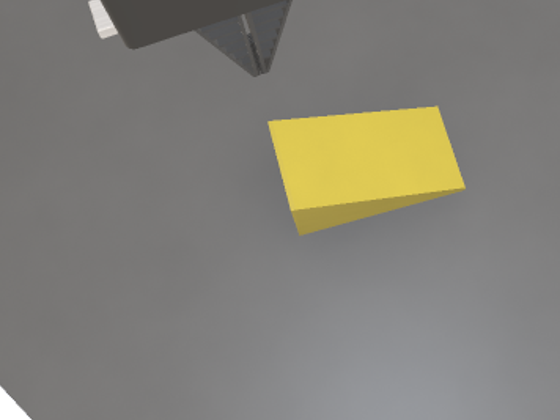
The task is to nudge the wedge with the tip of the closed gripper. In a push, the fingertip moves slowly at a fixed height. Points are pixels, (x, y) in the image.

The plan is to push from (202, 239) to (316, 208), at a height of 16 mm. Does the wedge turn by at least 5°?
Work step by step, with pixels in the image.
In the image, it goes mostly right.
The center of mass is at (346, 167). Projected to the push's height, it's at (345, 163).
The push's line passes below the center of mass.
Pushing right, below the center of mass, turns it counterclockwise.
Answer: Yes
